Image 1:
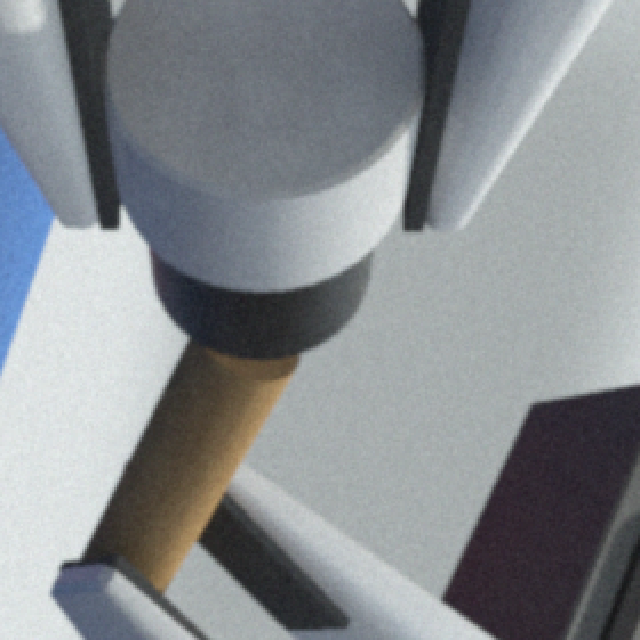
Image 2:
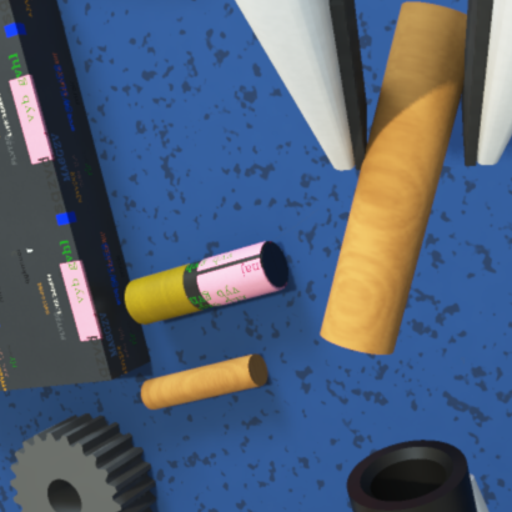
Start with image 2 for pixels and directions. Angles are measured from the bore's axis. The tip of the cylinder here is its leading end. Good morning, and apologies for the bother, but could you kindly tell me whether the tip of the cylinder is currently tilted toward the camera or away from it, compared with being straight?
Toward
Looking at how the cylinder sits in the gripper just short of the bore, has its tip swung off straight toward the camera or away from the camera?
Its tip has swung 8° toward the camera.
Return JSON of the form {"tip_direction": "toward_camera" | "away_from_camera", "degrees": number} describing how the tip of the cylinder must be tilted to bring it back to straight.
{"tip_direction": "away_from_camera", "degrees": 8}
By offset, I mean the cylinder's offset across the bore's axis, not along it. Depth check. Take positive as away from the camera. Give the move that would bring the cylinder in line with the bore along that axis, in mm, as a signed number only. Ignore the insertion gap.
-2.6
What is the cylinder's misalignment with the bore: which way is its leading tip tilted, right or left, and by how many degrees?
Left, 28 degrees
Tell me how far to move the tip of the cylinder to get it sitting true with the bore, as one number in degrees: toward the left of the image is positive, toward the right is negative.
-28°
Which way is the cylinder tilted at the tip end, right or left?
Left
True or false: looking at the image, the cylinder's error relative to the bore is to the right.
False
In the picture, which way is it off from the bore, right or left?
left
